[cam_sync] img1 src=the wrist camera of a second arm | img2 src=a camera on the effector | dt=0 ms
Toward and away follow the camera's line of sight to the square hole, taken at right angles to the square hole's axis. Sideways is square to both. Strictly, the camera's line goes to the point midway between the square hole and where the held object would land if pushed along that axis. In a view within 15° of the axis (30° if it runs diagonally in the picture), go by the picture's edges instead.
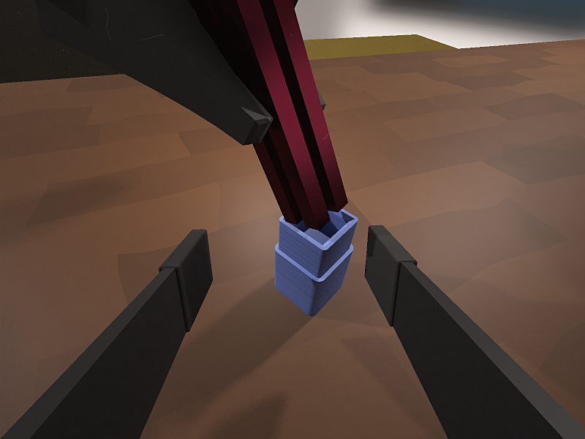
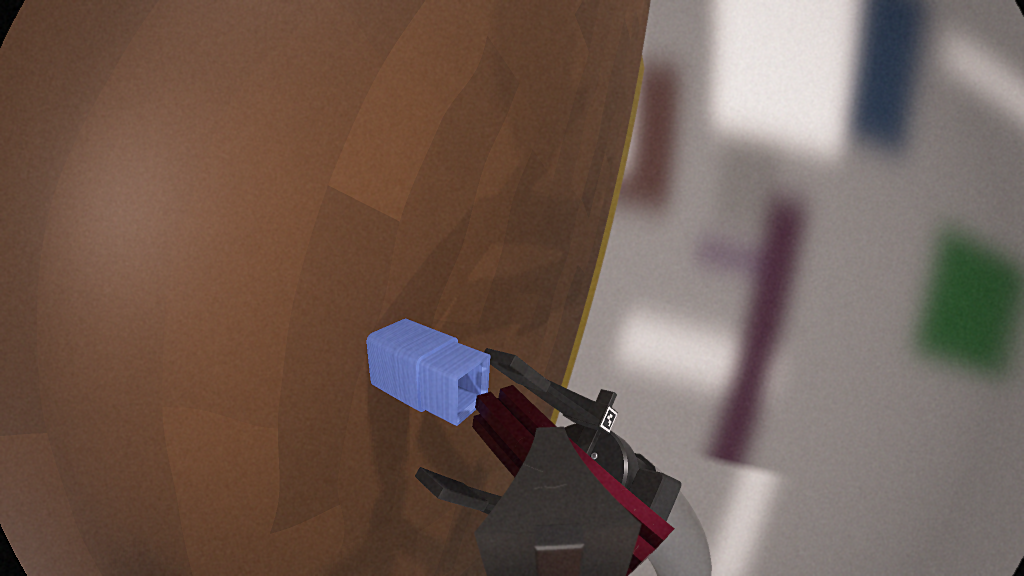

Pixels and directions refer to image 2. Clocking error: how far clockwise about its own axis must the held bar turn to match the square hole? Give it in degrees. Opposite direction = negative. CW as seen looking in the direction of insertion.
-0.7
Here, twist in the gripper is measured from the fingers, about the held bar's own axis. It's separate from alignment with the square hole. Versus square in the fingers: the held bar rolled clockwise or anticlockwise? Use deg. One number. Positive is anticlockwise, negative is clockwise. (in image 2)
-8.2
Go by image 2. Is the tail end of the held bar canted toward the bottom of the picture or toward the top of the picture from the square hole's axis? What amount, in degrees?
20.2° down
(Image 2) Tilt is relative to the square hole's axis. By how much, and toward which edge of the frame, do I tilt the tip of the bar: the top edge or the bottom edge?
20.2° toward the bottom edge
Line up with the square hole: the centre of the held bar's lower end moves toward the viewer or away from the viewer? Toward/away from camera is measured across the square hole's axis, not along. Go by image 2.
toward
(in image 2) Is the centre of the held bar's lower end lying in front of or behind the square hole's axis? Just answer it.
behind
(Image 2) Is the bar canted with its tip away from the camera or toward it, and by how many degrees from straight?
Tip away from the camera, 15.9°
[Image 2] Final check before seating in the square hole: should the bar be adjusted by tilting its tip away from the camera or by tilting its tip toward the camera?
It should be adjusted by tilting its tip 15.9° toward the camera.
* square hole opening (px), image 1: (319, 219)
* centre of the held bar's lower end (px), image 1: (316, 212)
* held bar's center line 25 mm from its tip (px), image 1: (297, 160)
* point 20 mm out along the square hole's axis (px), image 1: (324, 185)
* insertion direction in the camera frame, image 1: [-0.05, 0.71, 0.70]
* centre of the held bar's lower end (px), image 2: (492, 406)
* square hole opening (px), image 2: (473, 390)
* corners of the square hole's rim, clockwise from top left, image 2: (460, 381), (486, 362), (483, 397), (460, 417)
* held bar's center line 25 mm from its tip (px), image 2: (524, 440)
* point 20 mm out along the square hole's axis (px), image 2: (510, 405)
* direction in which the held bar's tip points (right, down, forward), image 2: [-0.59, -0.39, 0.71]
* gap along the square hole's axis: 9.8 mm
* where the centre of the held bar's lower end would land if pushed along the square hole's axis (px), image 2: (475, 398)
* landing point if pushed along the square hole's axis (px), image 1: (314, 228)
